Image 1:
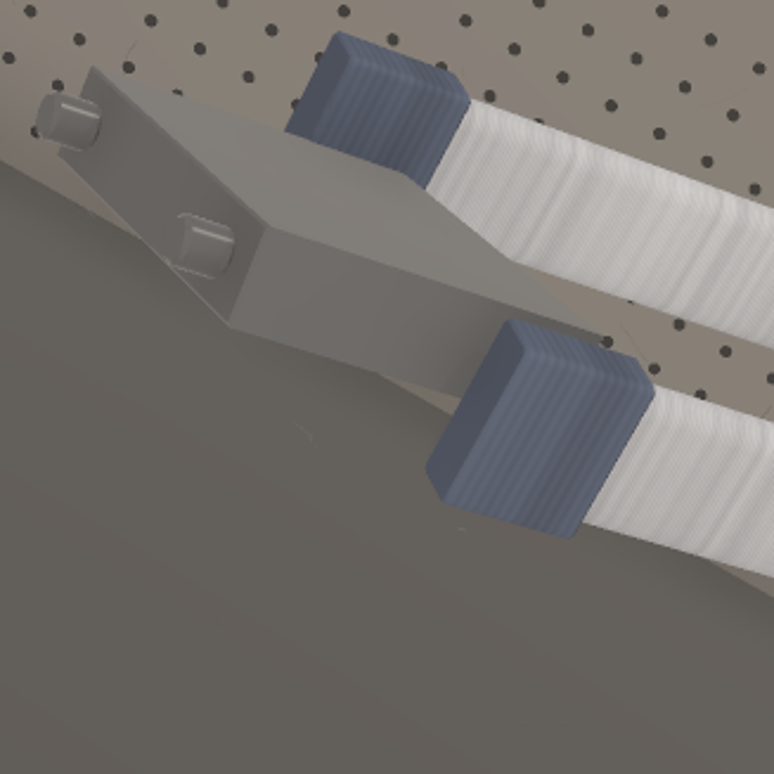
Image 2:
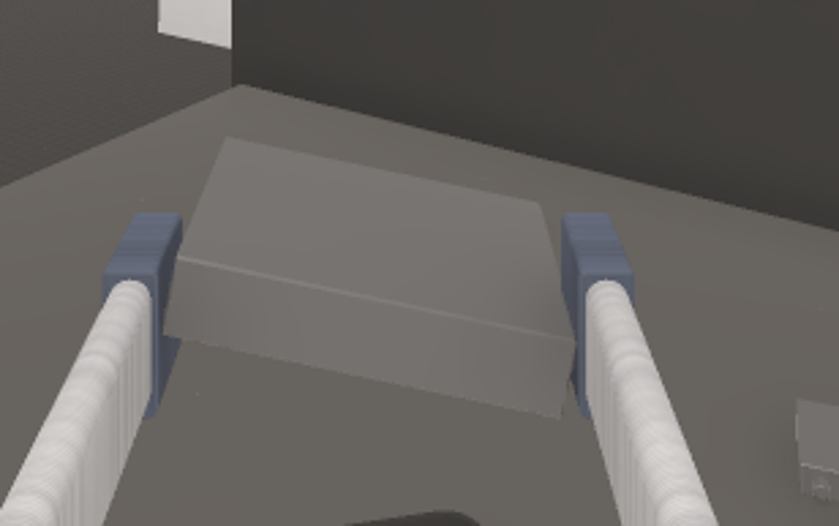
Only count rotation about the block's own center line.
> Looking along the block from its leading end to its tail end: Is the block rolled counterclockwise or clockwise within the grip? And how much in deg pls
counterclockwise, 12°

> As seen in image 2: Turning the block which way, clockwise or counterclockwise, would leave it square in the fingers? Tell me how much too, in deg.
counterclockwise, 12°

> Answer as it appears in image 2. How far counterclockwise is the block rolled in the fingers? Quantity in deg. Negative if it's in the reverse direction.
-12

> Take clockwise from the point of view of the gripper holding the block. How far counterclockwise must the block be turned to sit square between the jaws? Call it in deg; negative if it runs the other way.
12
